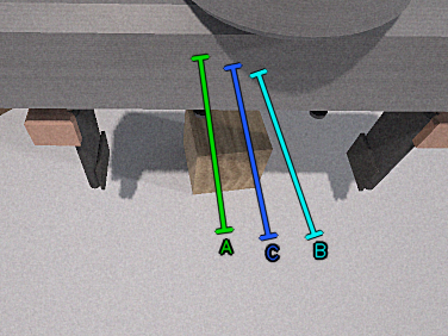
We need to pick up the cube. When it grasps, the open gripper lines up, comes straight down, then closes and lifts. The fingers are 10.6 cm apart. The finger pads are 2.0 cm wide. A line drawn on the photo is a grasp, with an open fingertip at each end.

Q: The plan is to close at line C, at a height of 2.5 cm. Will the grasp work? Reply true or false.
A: true
